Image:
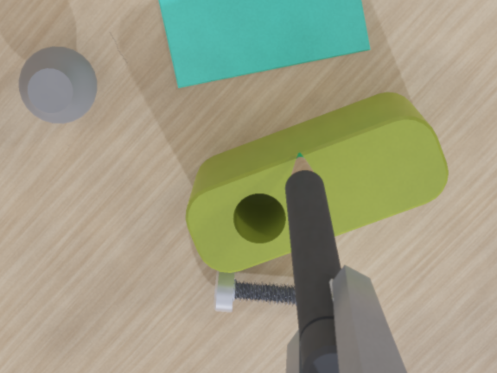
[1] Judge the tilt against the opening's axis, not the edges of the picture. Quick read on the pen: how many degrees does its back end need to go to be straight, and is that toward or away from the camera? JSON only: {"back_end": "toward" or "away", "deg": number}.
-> {"back_end": "toward", "deg": 8}
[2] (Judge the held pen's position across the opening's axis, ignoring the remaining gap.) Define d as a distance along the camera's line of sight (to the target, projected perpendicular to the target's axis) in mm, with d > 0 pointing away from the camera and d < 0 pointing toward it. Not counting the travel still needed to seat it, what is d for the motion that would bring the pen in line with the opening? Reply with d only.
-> 20.4
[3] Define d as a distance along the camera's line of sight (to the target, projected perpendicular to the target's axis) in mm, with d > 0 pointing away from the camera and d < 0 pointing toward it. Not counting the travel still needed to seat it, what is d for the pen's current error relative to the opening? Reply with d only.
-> -20.4
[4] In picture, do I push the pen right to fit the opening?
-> No
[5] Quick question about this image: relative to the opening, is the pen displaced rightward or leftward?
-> It's displaced rightward.
